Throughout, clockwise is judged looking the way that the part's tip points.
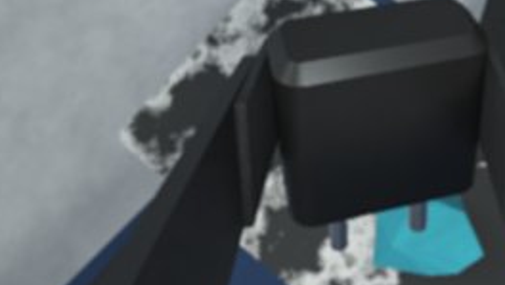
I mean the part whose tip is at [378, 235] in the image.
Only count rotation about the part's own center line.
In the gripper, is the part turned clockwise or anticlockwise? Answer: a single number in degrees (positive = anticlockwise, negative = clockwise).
15
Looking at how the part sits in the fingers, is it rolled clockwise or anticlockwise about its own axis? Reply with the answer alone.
anticlockwise
